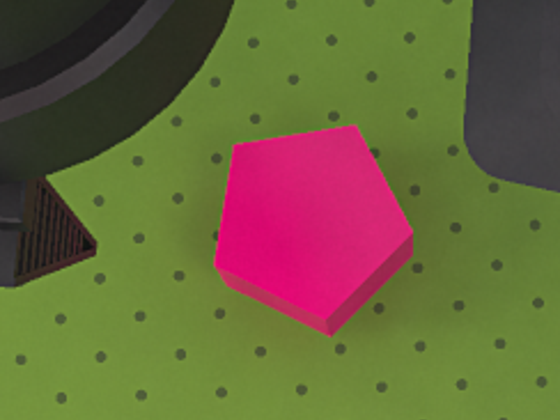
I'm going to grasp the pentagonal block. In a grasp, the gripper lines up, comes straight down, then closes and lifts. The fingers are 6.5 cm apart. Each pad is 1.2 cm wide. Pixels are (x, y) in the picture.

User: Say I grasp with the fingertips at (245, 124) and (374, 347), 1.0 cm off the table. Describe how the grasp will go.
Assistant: It's held firmly, and lifts cleanly.
